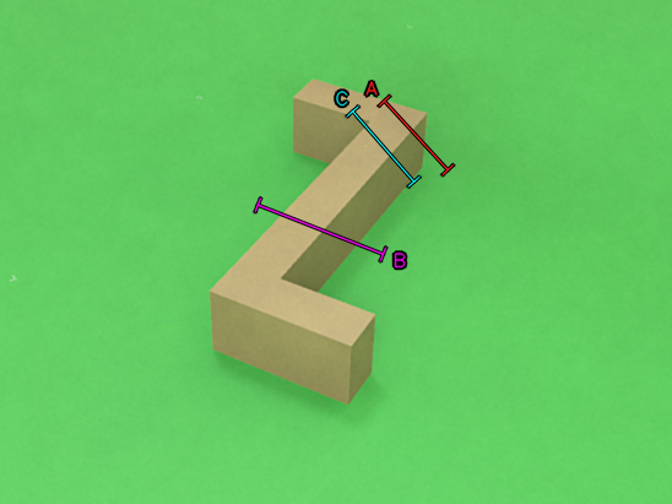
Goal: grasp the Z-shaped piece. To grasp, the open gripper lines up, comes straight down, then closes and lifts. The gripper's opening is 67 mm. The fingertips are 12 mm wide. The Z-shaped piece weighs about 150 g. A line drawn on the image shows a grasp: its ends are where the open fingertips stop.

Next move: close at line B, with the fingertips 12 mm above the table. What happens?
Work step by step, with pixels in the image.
Open fingertips: [257, 205] and [383, 254]
Way in: clear.
The fingers overlap it by 21 mm from their tips.
Width at the pads: 20 mm
Once gripped, the pads press on it head-on.
Weight: about 150 g
Center of mass: [328, 221], 2 mm horizontally from the middle of where it's gripped
The pads can hold that.
Answer: It's held firmly, and lifts cleanly.
